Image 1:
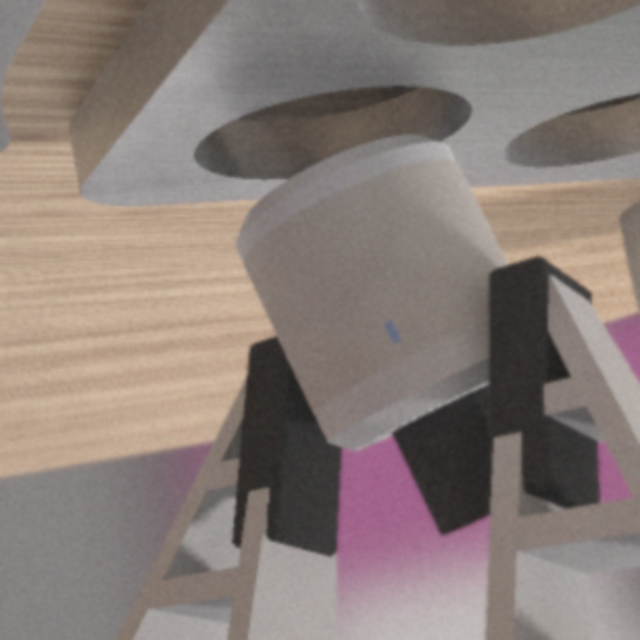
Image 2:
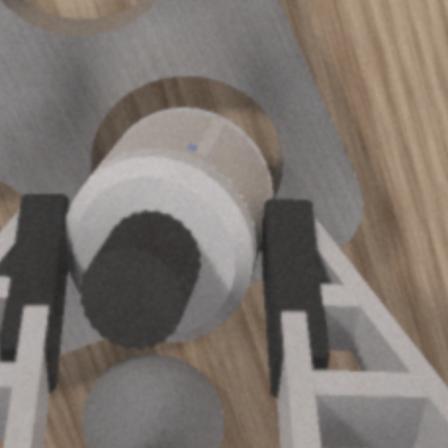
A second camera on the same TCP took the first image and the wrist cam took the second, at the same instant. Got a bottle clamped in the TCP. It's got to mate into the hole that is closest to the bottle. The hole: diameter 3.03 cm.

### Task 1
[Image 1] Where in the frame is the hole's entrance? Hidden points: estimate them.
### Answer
(335, 137)
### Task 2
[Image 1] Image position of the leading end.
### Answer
(336, 183)
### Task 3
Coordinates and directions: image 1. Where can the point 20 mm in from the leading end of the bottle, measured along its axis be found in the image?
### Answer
(417, 349)
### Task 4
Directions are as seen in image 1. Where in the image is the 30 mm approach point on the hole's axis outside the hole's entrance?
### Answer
(390, 408)
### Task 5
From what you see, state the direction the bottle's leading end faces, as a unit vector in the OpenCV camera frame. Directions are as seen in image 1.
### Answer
[-0.44, -0.89, 0.07]
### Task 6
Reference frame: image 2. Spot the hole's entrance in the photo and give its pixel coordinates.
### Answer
(186, 165)
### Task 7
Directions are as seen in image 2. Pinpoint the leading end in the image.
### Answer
(191, 184)
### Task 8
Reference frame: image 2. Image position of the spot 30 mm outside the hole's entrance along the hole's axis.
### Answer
(188, 275)
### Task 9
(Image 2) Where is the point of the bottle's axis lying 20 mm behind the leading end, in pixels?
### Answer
(163, 236)
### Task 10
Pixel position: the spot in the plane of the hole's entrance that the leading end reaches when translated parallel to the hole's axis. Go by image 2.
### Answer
(190, 168)
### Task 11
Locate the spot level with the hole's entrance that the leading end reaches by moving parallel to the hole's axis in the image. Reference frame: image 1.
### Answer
(327, 138)
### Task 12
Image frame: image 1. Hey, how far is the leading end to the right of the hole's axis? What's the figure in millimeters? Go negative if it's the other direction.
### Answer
-0.9
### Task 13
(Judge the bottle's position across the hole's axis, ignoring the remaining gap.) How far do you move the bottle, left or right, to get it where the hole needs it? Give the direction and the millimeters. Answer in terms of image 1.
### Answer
0.9 mm right
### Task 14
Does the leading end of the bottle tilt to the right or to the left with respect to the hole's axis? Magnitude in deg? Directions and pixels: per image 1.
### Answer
14° left
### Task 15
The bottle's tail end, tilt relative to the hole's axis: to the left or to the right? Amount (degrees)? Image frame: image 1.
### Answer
14° right
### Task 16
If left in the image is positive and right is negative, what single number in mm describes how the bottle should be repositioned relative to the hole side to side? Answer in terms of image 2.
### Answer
+0.6 mm
